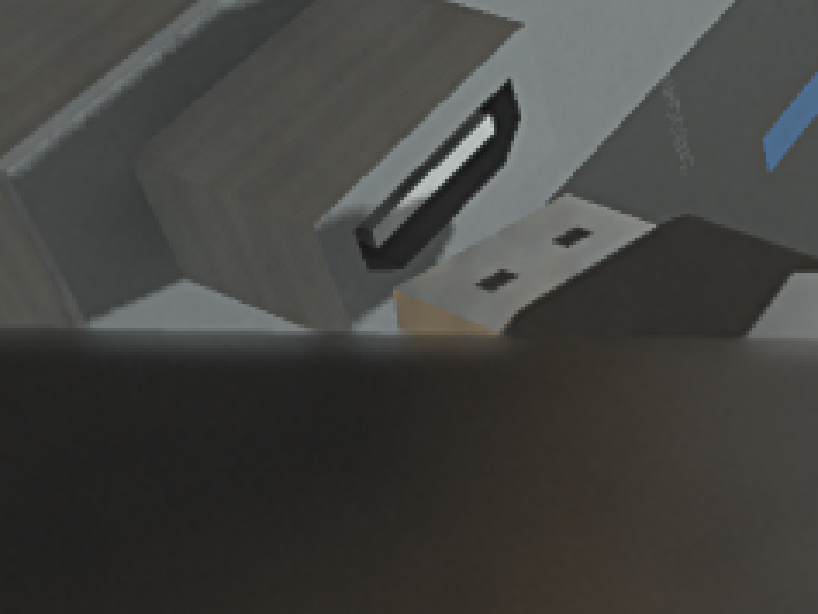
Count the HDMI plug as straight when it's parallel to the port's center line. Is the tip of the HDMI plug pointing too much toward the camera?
No
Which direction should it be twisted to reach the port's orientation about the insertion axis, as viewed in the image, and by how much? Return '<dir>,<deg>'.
counterclockwise,16
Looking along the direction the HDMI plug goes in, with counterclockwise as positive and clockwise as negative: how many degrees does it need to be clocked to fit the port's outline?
16°
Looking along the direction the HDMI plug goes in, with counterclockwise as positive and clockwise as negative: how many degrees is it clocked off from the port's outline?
-16°
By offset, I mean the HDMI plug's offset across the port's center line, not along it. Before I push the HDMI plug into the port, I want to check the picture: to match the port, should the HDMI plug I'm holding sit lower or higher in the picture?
higher
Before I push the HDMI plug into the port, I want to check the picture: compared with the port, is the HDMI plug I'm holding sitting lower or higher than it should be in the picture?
lower
